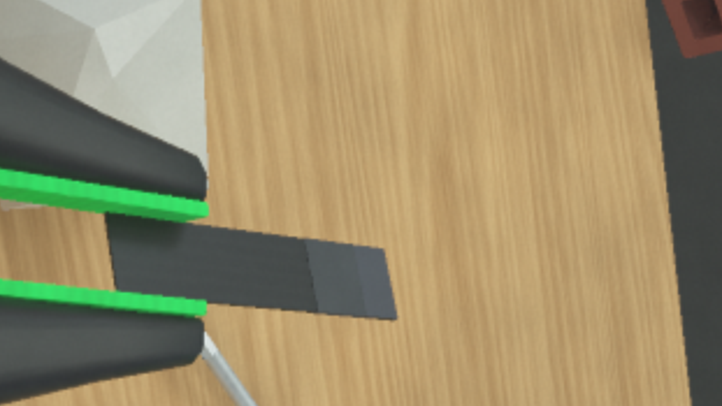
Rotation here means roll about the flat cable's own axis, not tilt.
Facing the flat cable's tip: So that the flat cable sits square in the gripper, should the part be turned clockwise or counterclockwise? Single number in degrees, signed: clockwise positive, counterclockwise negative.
-15

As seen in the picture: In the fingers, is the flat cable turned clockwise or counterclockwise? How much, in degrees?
counterclockwise, 15 degrees

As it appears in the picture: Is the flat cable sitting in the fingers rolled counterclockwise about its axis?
yes
